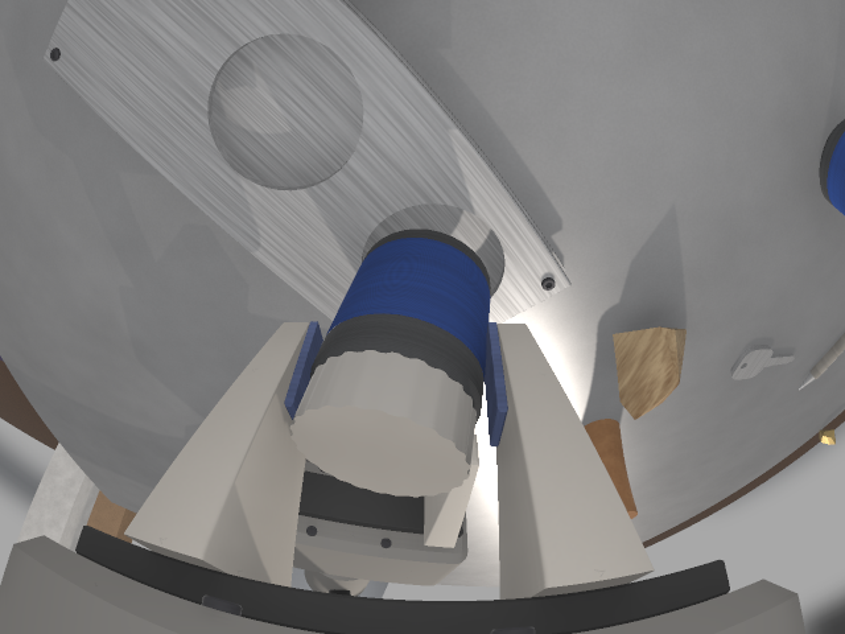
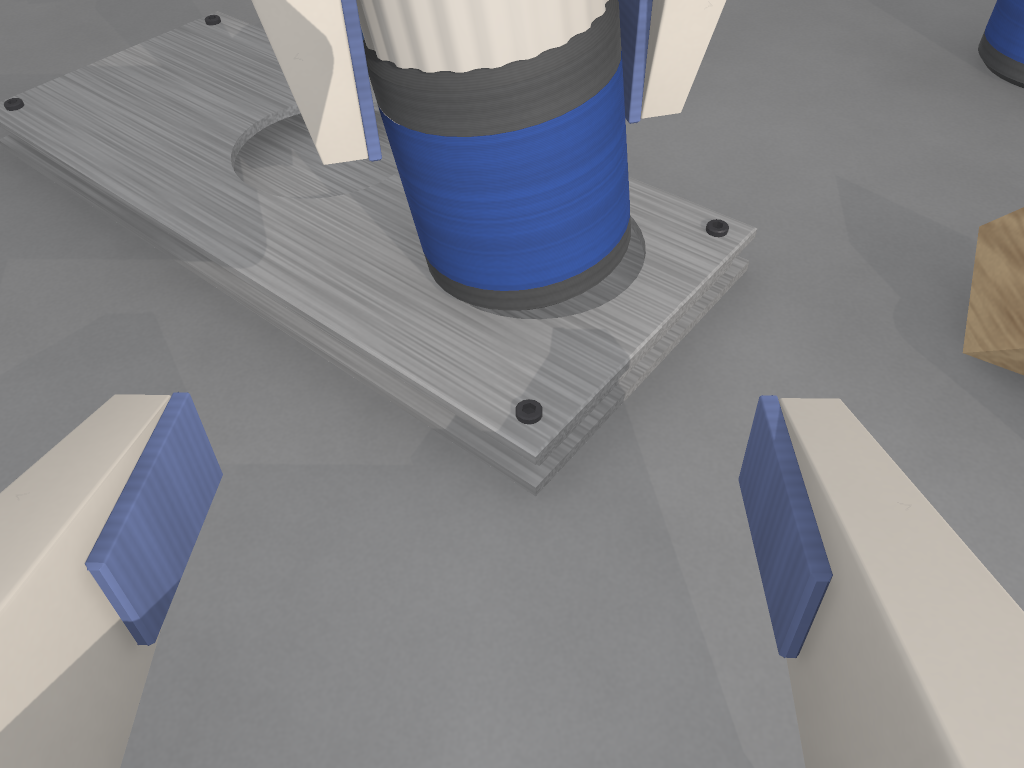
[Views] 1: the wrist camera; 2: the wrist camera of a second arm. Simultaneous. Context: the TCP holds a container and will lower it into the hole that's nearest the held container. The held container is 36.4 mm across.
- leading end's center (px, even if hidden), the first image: (425, 282)
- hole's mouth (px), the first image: (433, 268)
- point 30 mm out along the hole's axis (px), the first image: (431, 347)
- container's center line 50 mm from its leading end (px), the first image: (382, 439)
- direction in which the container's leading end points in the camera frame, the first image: [0.17, -0.66, 0.73]
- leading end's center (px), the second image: (528, 246)
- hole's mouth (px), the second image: (535, 244)
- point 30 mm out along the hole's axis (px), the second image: (535, 89)
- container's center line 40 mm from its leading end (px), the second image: (488, 25)
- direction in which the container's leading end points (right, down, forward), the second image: [0.16, 0.65, 0.75]
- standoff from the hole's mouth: 2.3 mm
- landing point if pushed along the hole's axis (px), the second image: (528, 256)
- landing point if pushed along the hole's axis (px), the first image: (425, 277)
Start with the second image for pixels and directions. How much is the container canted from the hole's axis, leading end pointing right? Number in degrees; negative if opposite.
7.5
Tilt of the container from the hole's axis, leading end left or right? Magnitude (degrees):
right, 7.5°
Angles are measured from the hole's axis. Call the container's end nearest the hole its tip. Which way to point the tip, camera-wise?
Toward the camera.
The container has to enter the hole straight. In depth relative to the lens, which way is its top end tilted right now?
Toward the lens
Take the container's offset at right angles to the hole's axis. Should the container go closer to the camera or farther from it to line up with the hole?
Farther
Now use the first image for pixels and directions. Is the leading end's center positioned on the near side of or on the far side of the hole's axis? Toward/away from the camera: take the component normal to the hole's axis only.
far side
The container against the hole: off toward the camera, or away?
away
